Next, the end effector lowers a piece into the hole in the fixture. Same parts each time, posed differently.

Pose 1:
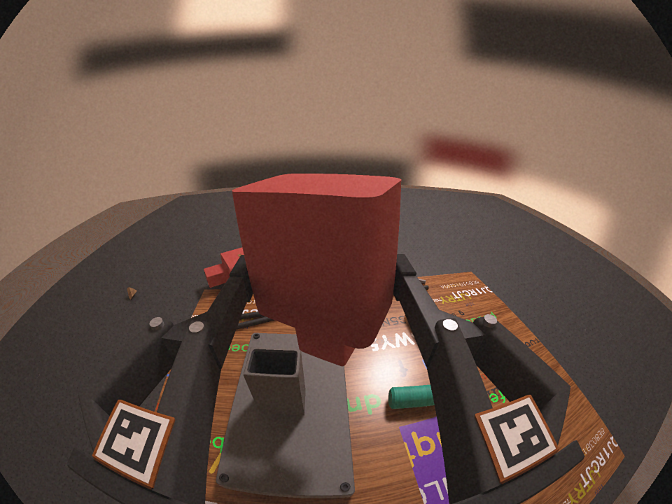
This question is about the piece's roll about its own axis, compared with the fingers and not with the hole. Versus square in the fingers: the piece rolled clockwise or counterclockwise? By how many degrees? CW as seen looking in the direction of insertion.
29° clockwise
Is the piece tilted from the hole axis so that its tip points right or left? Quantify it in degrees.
3° right
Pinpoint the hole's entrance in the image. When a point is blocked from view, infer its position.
(272, 361)
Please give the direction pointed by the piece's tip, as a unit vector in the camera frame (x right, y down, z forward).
[0.05, 0.89, 0.45]

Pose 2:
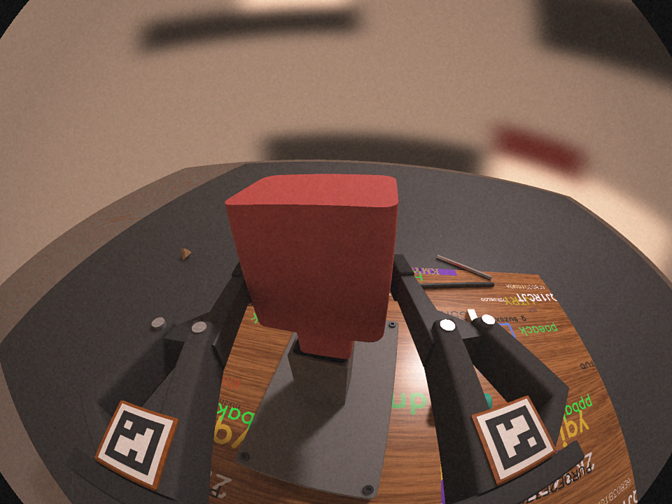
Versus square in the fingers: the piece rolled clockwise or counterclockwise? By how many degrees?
14° clockwise
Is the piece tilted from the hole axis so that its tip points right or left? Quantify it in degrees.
2° right
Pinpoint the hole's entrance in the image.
(322, 345)
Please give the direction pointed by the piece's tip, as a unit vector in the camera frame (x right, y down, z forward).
[0.05, 0.85, 0.53]

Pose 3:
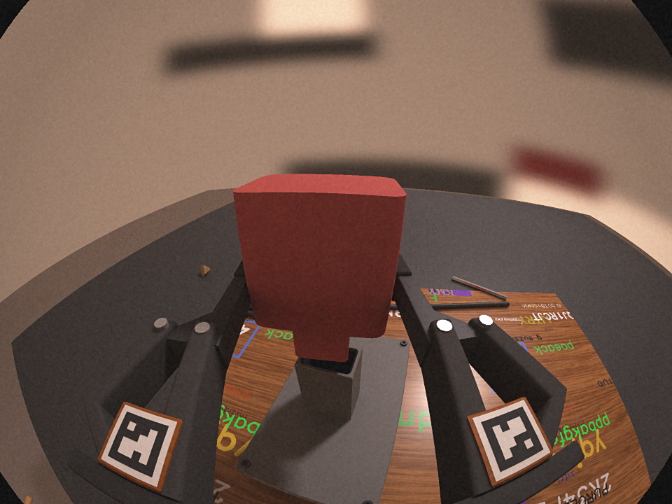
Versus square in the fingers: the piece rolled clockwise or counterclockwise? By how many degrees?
9° clockwise
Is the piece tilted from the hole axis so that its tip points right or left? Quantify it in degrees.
3° left
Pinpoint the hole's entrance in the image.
(329, 356)
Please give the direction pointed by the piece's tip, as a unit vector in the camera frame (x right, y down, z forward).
[-0.01, 0.89, 0.46]

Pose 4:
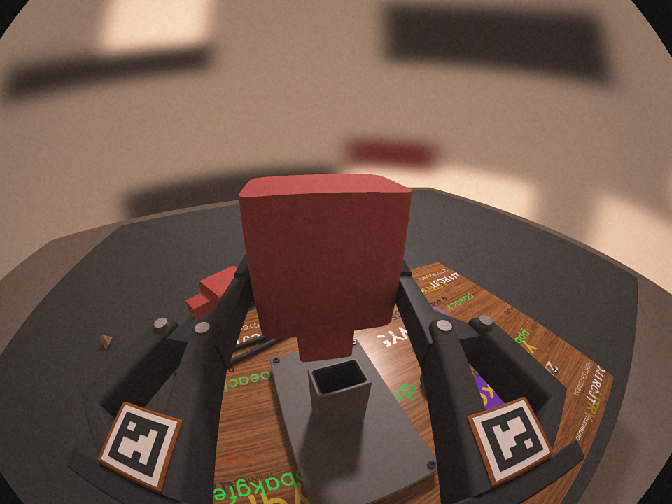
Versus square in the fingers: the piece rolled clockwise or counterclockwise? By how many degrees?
8° counterclockwise
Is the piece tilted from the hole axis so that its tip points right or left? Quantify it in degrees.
1° left
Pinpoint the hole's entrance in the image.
(339, 376)
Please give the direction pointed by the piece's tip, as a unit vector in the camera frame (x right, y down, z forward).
[-0.01, 0.89, 0.46]

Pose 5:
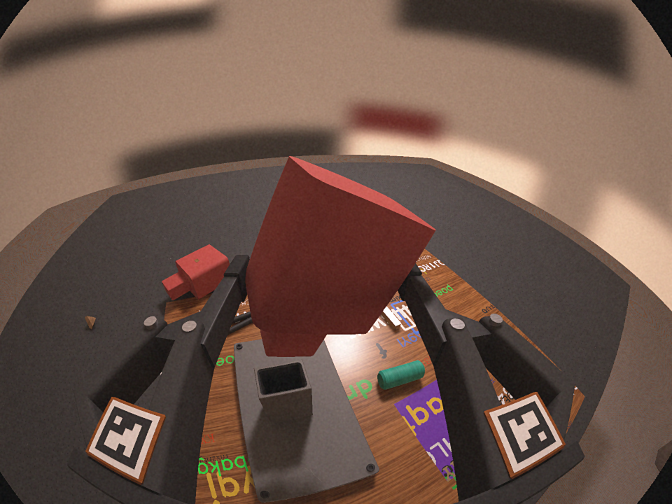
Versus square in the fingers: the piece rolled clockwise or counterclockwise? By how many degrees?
22° counterclockwise
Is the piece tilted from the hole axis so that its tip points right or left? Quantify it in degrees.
24° left
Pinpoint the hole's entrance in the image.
(281, 378)
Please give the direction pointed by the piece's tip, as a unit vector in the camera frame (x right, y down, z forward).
[-0.42, 0.82, 0.38]

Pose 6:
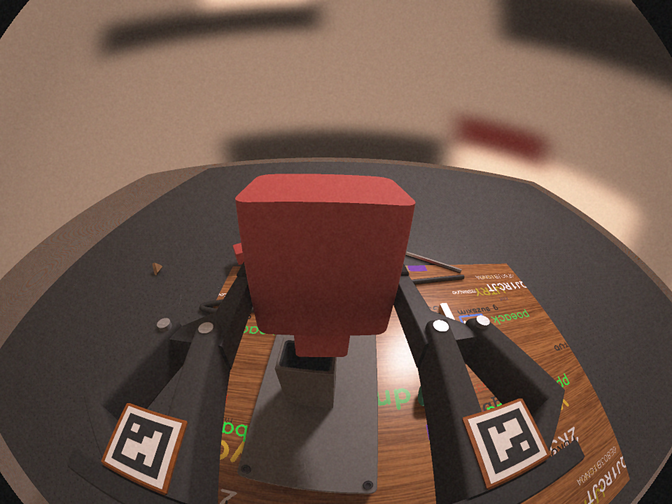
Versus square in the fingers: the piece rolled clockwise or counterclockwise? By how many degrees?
0°
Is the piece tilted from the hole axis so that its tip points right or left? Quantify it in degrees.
2° left
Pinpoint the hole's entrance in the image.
(306, 355)
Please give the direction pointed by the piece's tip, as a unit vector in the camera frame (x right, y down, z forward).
[-0.04, 0.86, 0.51]
